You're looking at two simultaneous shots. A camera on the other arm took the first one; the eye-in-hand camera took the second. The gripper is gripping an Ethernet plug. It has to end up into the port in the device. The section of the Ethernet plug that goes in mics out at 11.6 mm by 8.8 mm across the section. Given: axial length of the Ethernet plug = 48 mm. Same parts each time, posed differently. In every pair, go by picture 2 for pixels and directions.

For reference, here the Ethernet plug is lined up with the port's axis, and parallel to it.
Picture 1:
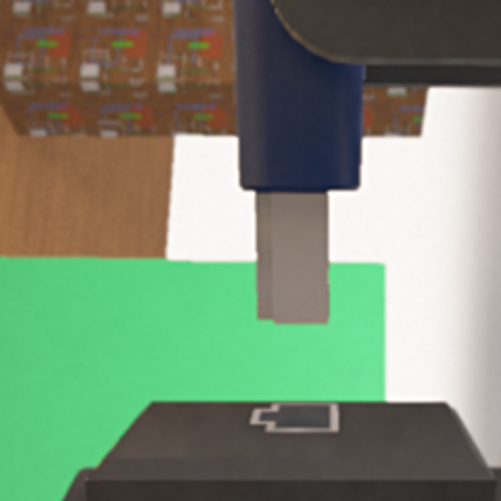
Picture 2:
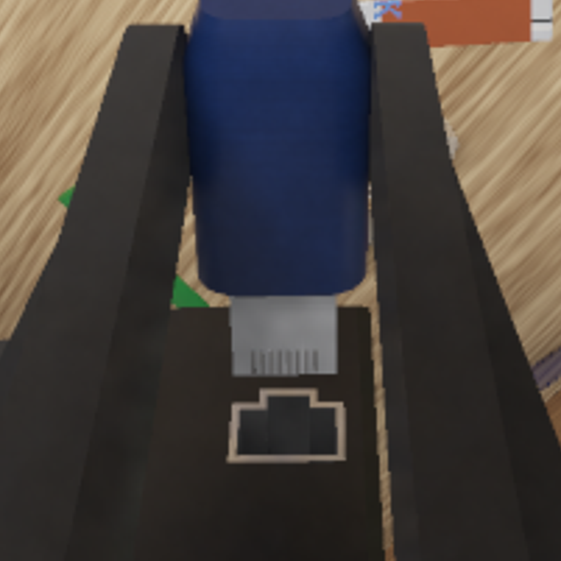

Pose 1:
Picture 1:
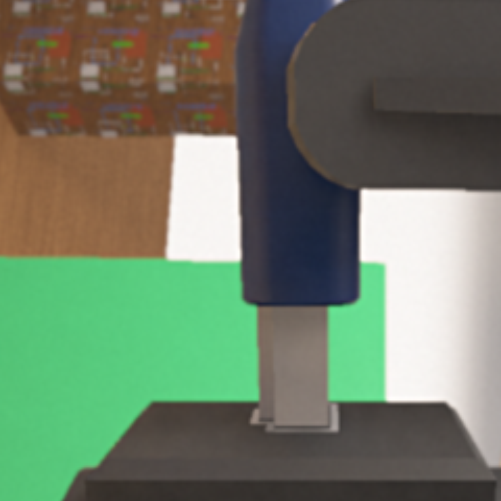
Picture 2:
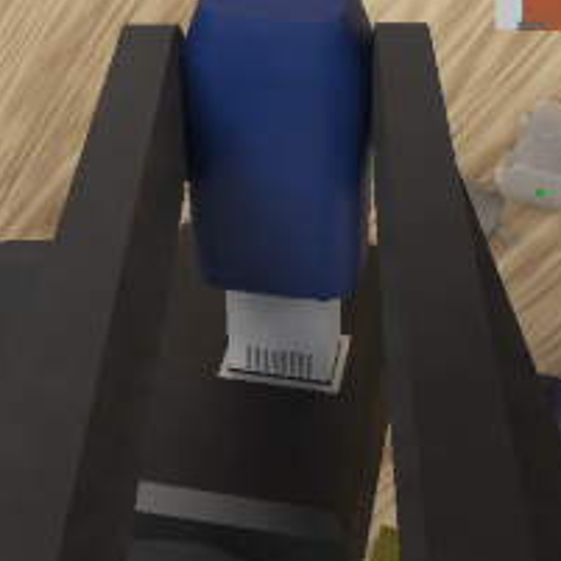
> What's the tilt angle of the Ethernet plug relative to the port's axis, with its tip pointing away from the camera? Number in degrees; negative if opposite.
0.0
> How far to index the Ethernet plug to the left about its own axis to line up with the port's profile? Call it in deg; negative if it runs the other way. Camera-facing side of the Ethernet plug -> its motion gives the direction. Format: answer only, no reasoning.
0.0
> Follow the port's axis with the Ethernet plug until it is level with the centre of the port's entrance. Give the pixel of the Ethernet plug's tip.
(285, 355)
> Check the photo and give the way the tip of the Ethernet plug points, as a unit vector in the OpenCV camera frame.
[0.00, 0.88, 0.48]
